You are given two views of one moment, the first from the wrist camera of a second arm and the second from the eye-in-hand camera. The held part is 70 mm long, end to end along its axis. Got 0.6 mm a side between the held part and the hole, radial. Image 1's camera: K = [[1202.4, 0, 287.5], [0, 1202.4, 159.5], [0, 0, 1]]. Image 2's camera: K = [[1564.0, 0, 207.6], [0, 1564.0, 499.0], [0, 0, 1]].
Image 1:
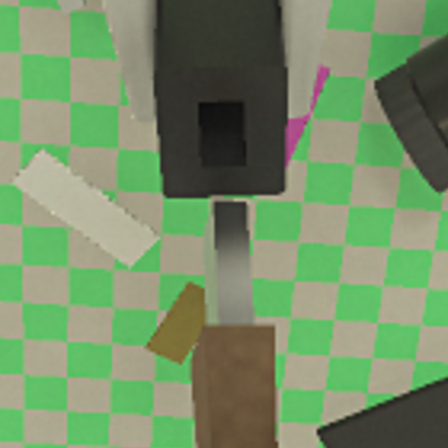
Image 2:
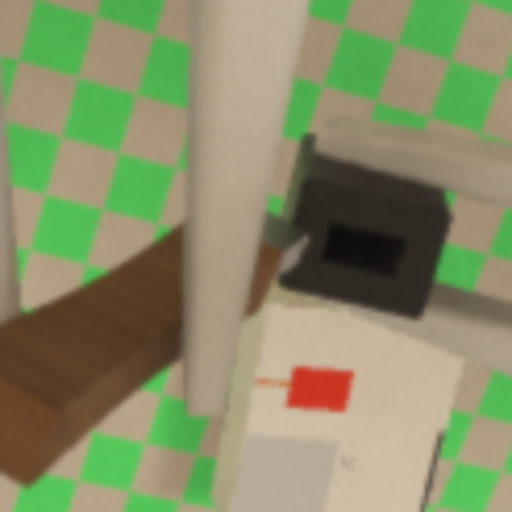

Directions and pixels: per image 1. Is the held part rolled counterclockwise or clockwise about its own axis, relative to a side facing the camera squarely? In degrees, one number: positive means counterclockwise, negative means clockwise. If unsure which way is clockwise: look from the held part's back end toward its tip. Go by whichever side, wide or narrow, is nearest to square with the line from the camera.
-10

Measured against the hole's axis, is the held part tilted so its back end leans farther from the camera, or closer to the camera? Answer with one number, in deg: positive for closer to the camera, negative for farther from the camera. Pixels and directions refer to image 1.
-18

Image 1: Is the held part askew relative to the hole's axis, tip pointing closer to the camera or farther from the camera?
Closer

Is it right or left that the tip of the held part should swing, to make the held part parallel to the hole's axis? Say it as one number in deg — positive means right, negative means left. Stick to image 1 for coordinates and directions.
1

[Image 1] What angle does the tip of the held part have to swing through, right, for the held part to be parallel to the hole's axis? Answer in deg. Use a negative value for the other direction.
1

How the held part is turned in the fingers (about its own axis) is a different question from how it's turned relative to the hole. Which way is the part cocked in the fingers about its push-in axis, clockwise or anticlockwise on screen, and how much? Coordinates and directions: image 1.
clockwise, 23°

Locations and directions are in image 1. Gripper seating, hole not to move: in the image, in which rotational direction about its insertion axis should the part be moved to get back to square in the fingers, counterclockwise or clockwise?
Counterclockwise

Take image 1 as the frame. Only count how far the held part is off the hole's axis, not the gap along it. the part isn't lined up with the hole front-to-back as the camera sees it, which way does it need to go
forward, toward the camera

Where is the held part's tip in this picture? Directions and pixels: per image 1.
(224, 217)

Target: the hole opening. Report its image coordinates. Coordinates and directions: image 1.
(222, 135)

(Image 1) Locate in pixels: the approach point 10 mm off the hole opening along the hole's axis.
(224, 198)

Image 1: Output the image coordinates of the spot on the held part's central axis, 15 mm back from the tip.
(230, 342)

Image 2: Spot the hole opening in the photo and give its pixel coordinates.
(363, 249)

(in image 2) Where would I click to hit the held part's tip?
(274, 231)

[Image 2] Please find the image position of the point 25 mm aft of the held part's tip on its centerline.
(196, 282)

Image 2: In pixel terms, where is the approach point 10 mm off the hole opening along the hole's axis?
(367, 275)

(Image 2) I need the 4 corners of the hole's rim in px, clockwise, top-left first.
(331, 221), (407, 239), (395, 278), (320, 260)

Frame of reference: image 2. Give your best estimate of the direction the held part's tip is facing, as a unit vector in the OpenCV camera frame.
[0.36, -0.36, 0.86]

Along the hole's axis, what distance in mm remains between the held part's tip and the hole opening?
1 mm

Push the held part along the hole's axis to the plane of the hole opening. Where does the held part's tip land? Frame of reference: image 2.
(274, 227)

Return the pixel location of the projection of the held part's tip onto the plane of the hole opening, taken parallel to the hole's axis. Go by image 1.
(224, 208)
